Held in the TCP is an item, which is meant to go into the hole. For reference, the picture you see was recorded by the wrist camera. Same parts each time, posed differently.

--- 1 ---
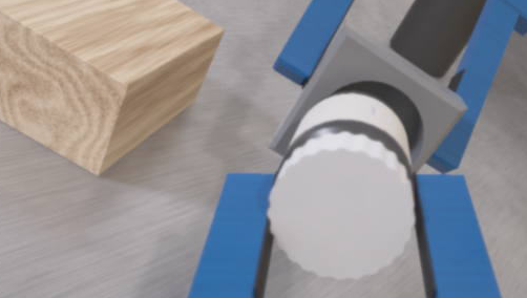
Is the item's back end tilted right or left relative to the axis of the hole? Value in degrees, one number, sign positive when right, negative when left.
-2

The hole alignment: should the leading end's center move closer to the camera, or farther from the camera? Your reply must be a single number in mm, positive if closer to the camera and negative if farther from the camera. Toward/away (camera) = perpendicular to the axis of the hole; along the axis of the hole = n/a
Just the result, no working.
-1.3
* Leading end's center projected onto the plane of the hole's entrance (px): (352, 132)
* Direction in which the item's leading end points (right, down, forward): [0.06, -0.37, 0.93]

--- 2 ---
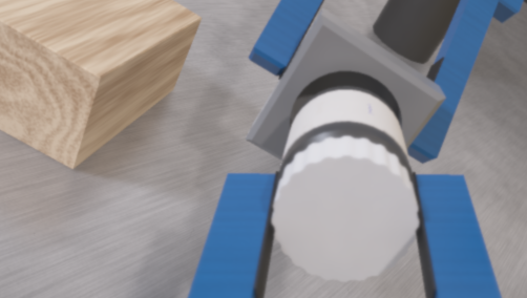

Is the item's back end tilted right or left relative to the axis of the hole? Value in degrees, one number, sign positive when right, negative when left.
0

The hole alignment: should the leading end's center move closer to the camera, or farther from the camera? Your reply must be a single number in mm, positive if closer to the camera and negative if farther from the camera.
0.0
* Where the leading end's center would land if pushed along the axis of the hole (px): (345, 126)
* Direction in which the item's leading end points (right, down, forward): [0.00, -0.43, 0.90]

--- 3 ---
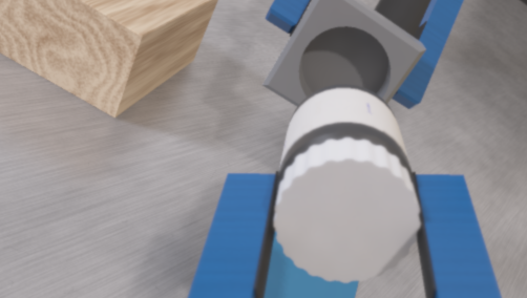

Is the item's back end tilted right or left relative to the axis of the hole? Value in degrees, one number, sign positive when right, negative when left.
1

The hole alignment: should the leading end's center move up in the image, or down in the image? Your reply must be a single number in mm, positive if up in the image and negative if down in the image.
6.2
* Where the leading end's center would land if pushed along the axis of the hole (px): (344, 87)
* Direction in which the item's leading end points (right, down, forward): [-0.02, -0.45, 0.89]
